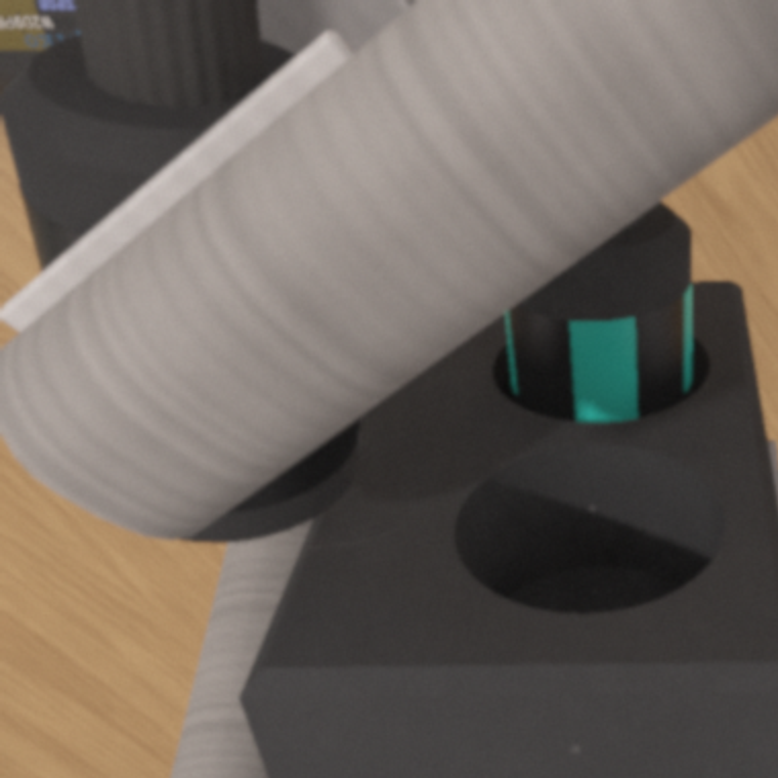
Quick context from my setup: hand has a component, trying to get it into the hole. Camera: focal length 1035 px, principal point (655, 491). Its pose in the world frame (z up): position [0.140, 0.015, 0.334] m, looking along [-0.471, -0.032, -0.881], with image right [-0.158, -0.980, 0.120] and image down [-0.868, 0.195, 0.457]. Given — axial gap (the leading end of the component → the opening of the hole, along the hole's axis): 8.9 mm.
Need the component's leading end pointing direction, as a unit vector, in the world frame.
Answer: [-0.93, 0.28, -0.26]

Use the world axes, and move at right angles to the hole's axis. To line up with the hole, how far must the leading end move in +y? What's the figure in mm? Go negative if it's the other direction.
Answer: -31.2

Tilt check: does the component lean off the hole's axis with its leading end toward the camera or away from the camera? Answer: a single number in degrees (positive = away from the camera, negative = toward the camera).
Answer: 7

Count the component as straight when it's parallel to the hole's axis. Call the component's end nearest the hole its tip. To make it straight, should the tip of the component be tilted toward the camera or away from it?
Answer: The tip should be tilted 7° toward the camera.

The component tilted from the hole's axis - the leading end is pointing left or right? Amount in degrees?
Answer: left, 8°

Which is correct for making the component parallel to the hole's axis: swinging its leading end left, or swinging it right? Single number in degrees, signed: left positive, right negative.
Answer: -8

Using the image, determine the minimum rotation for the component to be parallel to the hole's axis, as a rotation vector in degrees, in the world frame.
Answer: [-1, 6, 9]

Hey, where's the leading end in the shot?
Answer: (235, 473)

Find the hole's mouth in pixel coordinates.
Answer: (590, 520)

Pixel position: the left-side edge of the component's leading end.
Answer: (126, 480)

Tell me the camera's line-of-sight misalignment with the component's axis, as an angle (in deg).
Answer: 49°

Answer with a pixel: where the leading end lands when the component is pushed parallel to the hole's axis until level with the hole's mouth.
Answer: (259, 549)
